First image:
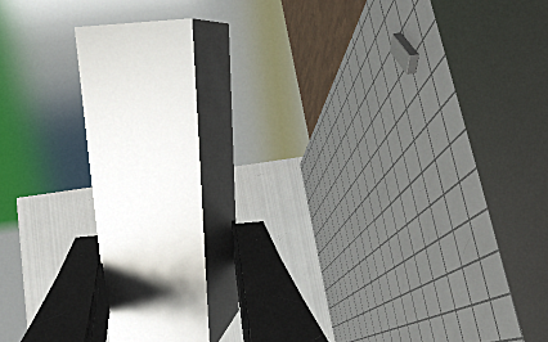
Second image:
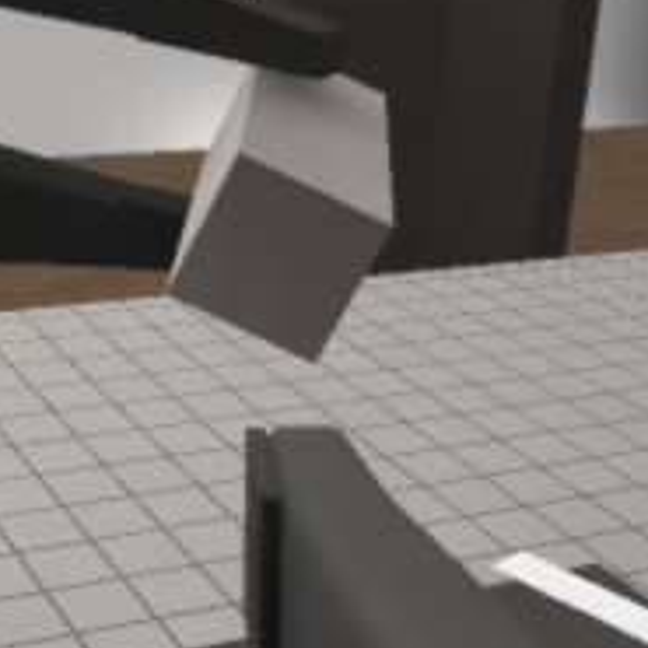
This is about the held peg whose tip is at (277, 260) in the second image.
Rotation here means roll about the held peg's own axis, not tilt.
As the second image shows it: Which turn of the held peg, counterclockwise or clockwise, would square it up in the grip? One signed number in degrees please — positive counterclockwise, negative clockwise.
19

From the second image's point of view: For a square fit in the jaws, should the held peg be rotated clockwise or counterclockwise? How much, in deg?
19° counterclockwise

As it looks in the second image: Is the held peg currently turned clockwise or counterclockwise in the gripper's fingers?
clockwise
